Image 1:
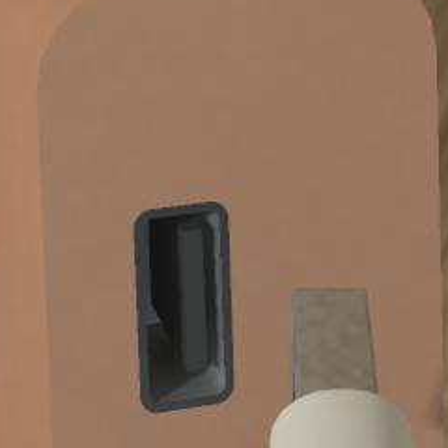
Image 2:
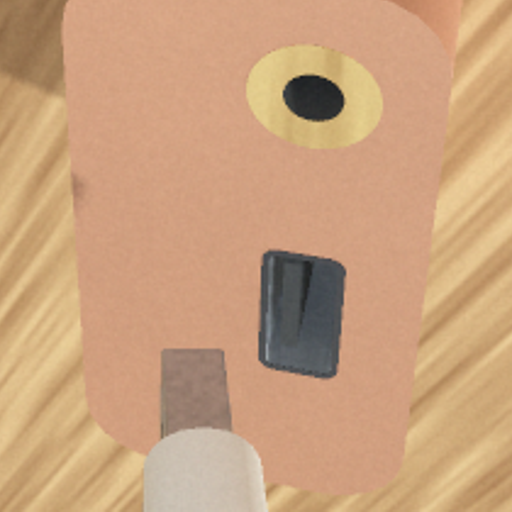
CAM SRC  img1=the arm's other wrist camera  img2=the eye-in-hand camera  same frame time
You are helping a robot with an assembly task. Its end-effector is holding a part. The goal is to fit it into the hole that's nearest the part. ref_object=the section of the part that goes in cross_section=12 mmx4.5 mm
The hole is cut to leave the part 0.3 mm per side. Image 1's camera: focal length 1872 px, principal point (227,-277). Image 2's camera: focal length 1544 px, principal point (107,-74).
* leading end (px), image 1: (327,366)
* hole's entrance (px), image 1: (184,307)
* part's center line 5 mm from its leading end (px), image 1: (331,425)
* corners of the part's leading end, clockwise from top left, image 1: (291,284), (367,284), (361,445), (289,445)
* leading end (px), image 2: (190,415)
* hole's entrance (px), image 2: (300,315)
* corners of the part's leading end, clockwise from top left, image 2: (160,346), (223,346), (219,482), (158,482)
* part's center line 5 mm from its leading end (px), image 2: (194,462)
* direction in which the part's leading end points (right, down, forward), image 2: [0.00, -0.36, 0.93]
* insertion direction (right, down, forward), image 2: [0.25, -0.57, 0.78]
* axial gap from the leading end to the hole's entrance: 10.9 mm
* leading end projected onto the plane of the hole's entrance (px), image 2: (220,301)
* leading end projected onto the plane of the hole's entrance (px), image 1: (277,295)
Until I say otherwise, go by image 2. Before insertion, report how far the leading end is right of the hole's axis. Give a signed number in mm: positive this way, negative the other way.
-6.3
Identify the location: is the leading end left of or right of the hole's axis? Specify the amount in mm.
6.3 mm left
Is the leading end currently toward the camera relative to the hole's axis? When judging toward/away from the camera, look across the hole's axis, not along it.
no
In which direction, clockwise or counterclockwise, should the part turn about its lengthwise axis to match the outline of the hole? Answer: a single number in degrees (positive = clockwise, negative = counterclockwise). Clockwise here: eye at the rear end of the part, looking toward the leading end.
0
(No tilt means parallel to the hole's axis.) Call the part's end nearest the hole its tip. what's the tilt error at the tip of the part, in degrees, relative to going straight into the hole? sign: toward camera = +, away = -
-17°
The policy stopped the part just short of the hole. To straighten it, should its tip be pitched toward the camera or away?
Its tip should be pitched toward the camera.
